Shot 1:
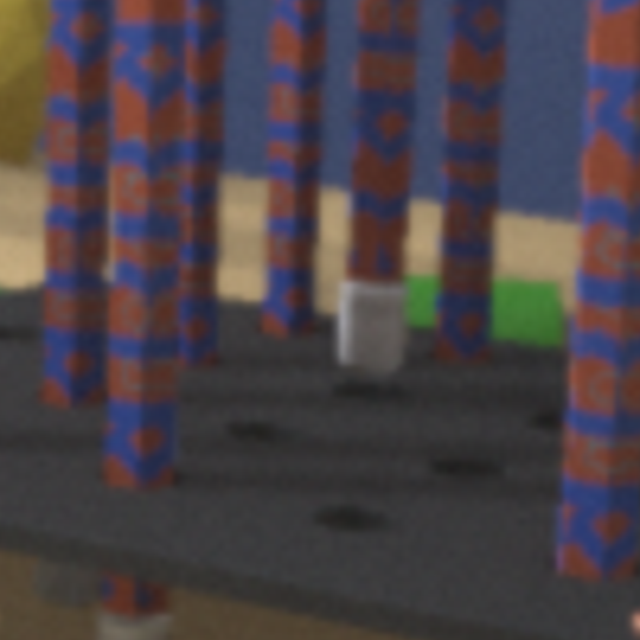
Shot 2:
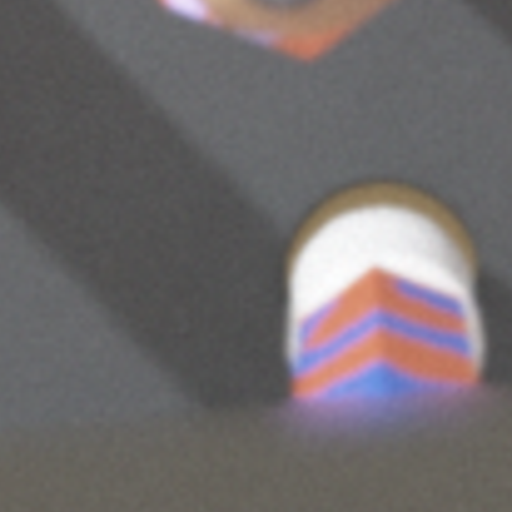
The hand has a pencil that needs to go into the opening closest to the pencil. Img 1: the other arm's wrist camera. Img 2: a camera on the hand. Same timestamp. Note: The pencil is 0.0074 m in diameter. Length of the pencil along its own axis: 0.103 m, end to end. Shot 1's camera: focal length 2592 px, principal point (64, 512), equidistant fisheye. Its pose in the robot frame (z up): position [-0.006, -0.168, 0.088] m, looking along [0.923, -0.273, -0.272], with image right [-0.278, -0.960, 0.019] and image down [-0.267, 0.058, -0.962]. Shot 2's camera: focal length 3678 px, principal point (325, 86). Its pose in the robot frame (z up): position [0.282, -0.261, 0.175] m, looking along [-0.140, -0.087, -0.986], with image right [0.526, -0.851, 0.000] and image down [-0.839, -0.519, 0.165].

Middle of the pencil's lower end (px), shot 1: (370, 368)

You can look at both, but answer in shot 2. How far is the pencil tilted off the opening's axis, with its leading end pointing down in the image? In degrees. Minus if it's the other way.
-0.6
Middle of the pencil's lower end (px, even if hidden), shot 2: (382, 292)
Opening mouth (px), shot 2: (382, 279)
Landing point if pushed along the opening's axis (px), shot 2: (381, 279)
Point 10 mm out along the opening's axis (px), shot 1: (373, 302)
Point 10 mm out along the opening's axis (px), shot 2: (386, 334)
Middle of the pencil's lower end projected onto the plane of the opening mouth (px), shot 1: (369, 390)
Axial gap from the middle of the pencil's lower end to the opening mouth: 2.5 mm
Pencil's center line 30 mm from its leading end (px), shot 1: (384, 102)
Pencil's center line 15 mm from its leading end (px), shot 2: (389, 384)
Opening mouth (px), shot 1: (369, 390)

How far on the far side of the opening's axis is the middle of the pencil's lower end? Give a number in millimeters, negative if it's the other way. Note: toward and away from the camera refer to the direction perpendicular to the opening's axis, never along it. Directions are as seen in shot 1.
0.0
